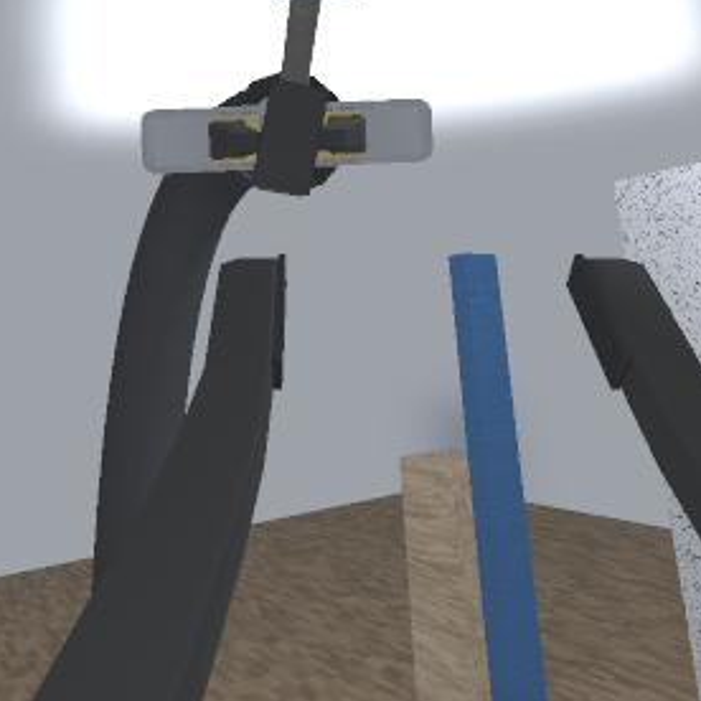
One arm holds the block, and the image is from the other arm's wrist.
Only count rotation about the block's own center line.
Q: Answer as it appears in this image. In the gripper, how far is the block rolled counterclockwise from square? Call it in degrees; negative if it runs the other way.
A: -13.7

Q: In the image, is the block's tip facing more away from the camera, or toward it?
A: toward
